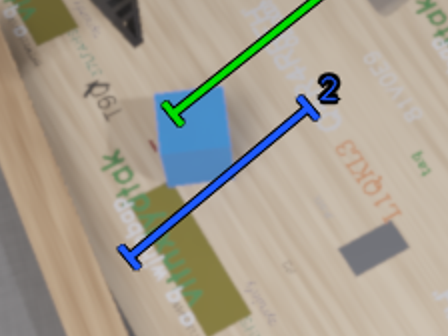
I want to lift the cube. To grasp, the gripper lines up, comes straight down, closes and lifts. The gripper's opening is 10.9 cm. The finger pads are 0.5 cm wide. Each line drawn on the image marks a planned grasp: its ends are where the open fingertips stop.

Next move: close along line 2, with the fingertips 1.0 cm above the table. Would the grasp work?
No.
